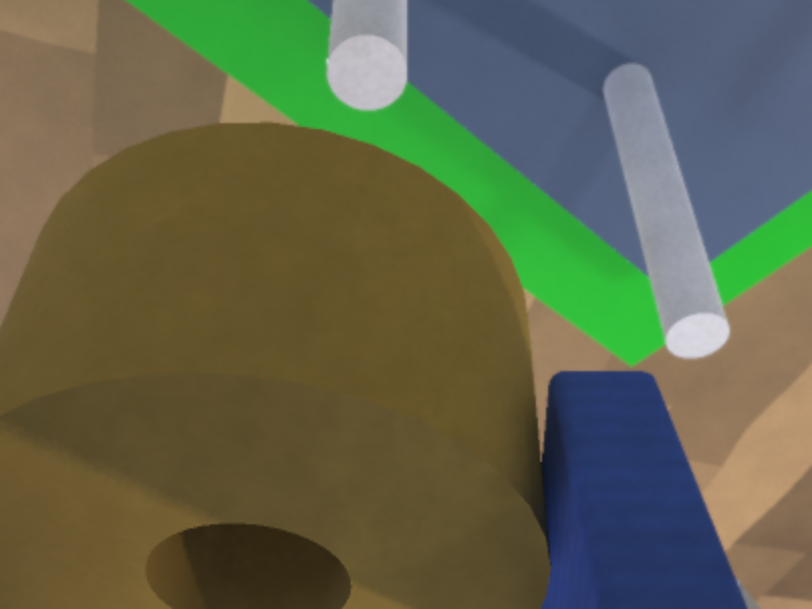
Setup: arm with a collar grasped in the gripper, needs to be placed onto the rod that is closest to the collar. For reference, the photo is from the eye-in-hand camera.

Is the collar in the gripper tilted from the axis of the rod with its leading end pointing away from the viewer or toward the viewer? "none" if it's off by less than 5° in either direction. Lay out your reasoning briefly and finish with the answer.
If it were straight, the collar would be seen about 45° from end-on
It's seen about 44° from end-on
Its tail end leans 45 - 44 = 1° toward the viewer, so its leading end points away from the viewer
Answer: none
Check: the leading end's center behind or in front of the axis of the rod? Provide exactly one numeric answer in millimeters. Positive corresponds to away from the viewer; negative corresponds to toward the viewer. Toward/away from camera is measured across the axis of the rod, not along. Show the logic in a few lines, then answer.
Leading end at (284, 338), rod at (367, 73)
Gap along the axis ≈ 36.6 mm
Pushed straight on, it lands at (312, 77)
Its miss has a component of 9.8 px away from the viewer
Scale that way ≈ 9.48 px/mm
Offset = 9.8 / 9.48 = 1.0 mm
Answer: 1.0
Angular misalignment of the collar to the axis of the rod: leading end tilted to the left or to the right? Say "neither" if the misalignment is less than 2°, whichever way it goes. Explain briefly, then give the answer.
Leading end at (284, 338)
20 mm back along its center line: (251, 567)
If it were straight, that would be at (259, 568)
The difference has a component of 8.1 px to the left
At about 16.55 px/mm, that's 8.1 / 16.55 = 0.5 mm
Its tail end leans asin(0.5 / 20) = 1° that way, so its leading end points to the right
Answer: neither
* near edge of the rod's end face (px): (370, 35)
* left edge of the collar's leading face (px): (35, 313)
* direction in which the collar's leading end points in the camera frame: [0.02, -0.77, 0.64]
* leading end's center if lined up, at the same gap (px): (356, 334)
